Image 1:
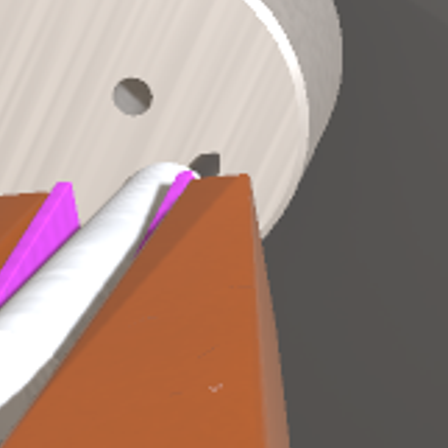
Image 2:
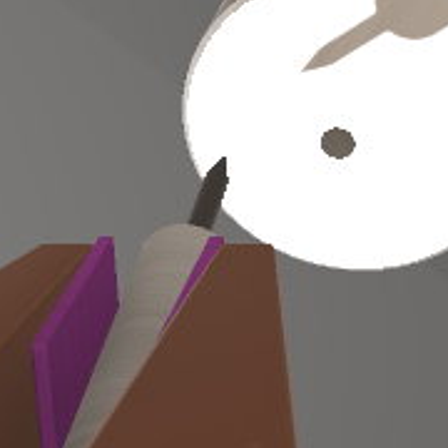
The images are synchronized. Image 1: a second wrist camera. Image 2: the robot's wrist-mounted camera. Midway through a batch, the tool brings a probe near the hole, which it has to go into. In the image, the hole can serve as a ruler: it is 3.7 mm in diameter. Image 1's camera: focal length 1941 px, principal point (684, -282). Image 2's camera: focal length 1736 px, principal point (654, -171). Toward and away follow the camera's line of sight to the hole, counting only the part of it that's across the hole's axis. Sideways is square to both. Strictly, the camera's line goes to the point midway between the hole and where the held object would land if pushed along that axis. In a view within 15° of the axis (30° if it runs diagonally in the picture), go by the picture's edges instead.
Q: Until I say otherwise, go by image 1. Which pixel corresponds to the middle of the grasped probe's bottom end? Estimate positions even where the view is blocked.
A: (217, 154)
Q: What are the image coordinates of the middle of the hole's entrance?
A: (132, 96)
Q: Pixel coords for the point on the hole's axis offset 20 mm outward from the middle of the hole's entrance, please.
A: (61, 190)
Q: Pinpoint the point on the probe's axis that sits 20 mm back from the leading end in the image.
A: (148, 232)
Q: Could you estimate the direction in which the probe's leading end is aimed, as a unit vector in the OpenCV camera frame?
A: [0.03, -0.08, 1.00]
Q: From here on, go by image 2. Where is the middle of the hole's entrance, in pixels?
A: (337, 143)
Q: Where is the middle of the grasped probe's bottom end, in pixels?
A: (224, 157)
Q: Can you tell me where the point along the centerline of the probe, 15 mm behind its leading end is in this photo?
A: (188, 258)
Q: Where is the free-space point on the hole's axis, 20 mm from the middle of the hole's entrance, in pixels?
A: (300, 251)
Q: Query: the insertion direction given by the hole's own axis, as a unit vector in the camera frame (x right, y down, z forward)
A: [0.00, -0.32, 0.95]
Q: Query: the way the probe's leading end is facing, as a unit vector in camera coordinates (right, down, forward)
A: [-0.01, -0.43, 0.90]
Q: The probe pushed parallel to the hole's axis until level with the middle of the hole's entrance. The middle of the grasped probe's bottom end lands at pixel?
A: (242, 117)
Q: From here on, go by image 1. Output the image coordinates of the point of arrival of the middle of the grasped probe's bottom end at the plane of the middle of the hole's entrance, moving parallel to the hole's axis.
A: (239, 118)
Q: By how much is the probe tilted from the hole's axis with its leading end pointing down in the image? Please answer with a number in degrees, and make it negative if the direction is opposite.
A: 6.6
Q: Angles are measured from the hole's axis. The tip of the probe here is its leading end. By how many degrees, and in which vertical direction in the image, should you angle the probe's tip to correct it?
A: 6.6° up
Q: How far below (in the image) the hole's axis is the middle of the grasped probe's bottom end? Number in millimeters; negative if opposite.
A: 2.0
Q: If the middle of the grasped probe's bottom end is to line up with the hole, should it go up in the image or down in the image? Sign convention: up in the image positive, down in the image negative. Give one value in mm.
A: 2.0
